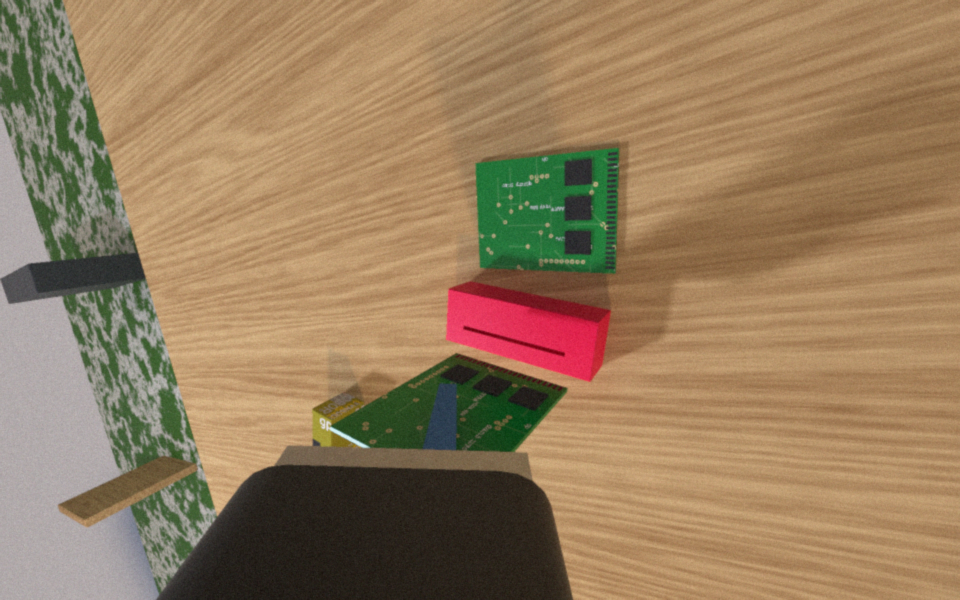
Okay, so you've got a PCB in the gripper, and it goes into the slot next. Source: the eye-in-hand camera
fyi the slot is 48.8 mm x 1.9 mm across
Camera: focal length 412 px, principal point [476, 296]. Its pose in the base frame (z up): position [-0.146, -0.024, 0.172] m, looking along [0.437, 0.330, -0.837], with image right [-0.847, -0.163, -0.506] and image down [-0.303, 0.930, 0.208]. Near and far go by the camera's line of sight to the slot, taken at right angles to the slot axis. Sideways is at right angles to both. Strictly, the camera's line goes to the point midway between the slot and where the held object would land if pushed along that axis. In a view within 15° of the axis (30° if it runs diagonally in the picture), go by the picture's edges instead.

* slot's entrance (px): [510, 340]
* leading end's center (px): [507, 370]
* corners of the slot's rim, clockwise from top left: [463, 325], [564, 352], [564, 356], [463, 329]
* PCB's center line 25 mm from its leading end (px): [472, 398]
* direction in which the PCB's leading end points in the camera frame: [0.54, -0.22, 0.81]
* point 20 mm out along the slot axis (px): [488, 355]
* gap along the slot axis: 19.8 mm
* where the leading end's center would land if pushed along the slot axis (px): [528, 353]

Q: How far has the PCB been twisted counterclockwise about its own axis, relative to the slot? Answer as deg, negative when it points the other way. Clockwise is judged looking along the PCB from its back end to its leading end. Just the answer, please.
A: 1

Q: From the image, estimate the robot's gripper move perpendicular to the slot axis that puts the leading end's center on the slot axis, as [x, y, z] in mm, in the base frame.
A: [9.2, -2.9, 0.0]

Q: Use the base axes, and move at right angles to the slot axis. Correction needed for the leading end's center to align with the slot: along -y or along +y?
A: -y

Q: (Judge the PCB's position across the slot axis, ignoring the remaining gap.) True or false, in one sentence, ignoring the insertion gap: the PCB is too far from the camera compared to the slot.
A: False, it is not too far from the camera.

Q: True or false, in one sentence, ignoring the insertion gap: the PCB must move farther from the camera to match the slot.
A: True, it must move farther from the camera.

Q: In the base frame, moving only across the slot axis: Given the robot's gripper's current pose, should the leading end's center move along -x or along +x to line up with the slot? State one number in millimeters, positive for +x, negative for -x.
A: 9.2

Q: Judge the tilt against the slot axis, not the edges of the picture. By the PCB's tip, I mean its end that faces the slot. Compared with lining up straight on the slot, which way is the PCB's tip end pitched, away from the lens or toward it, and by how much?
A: Toward the lens, 3°

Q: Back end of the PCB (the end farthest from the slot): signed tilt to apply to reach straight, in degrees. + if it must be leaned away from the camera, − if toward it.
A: -3°
